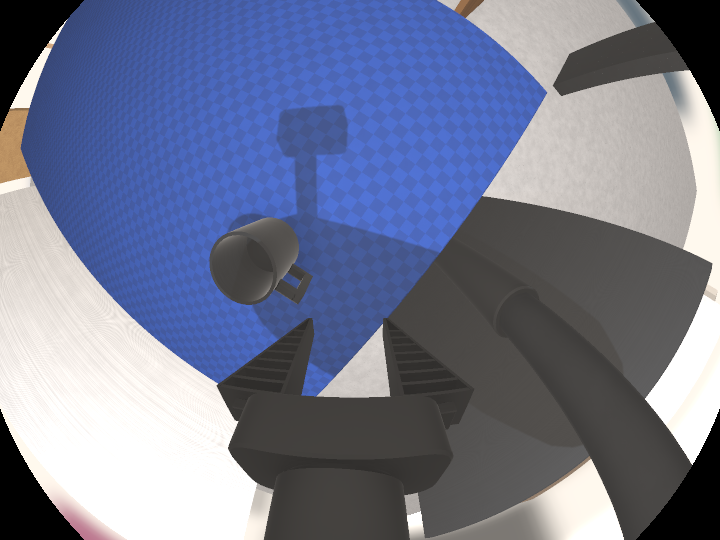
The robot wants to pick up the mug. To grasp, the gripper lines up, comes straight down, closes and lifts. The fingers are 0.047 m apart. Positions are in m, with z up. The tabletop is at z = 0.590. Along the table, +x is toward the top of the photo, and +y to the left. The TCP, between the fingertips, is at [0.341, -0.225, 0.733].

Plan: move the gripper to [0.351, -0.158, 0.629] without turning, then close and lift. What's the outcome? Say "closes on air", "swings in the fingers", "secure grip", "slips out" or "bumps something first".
secure grip
